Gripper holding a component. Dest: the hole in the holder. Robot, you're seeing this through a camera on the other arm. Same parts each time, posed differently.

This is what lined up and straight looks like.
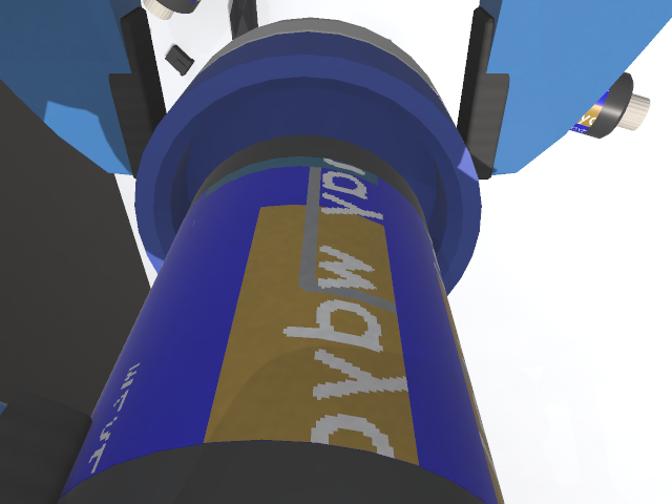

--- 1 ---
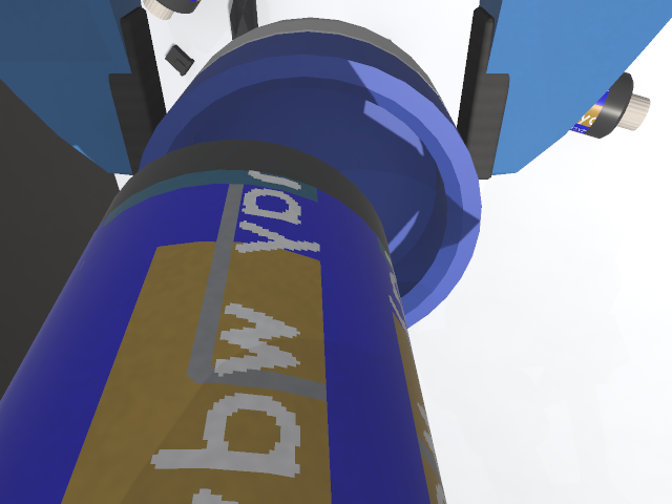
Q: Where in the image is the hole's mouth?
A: (309, 231)

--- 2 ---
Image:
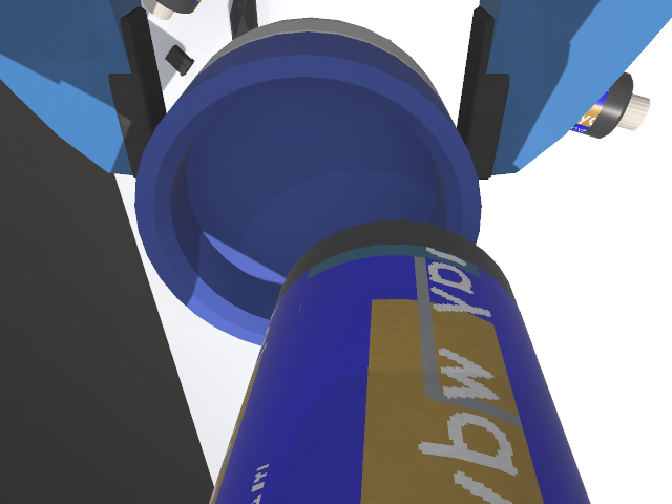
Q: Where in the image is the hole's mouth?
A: (309, 231)

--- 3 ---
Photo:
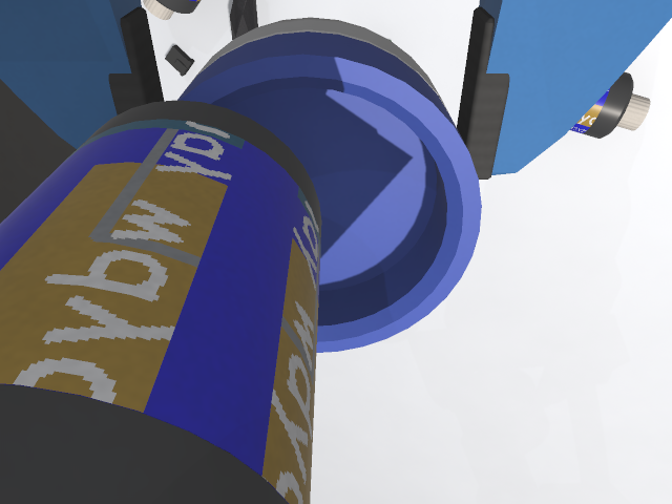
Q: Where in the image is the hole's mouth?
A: (309, 231)

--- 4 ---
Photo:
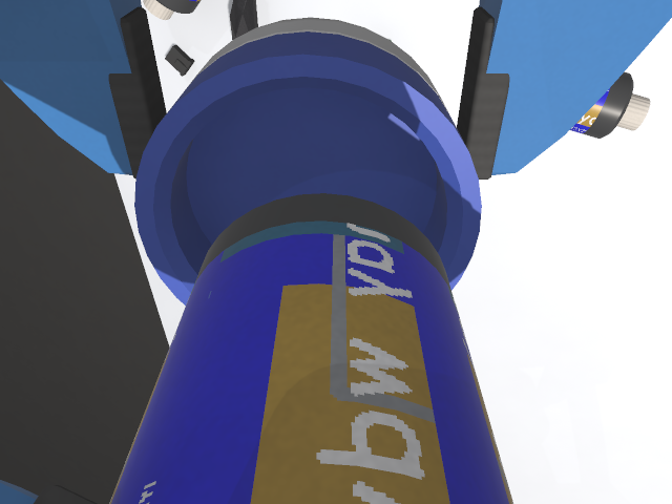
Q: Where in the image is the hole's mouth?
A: (309, 231)

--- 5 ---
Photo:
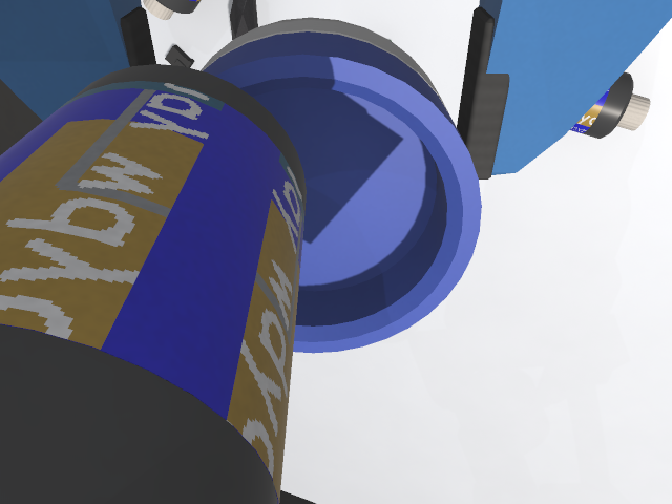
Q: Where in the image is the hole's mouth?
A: (309, 231)

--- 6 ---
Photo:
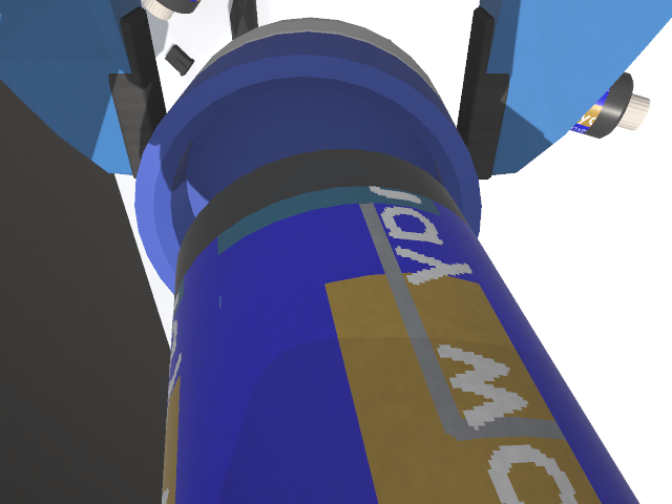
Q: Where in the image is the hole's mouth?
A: (309, 231)

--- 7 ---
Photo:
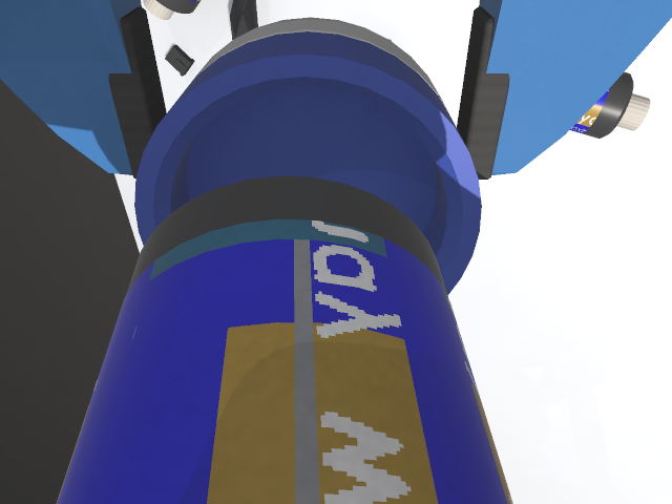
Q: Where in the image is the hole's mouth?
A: (309, 231)
